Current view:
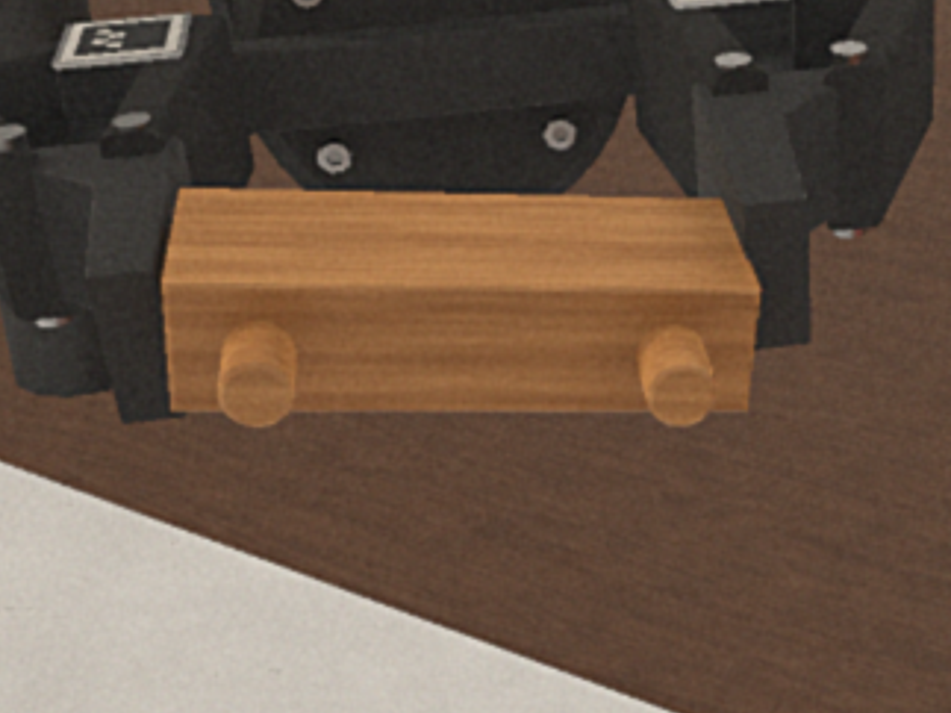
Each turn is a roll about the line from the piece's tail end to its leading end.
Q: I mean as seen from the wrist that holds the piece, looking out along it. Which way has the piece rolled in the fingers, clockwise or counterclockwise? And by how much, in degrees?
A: counterclockwise, 7.8°

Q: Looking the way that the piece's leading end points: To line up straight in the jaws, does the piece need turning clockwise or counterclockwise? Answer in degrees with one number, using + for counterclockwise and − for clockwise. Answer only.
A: -7.8

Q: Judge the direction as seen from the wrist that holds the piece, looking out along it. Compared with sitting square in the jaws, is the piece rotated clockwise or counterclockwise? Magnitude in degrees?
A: counterclockwise, 7.8°

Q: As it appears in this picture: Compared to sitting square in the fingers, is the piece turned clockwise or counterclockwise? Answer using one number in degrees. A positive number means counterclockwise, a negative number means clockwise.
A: -7.8
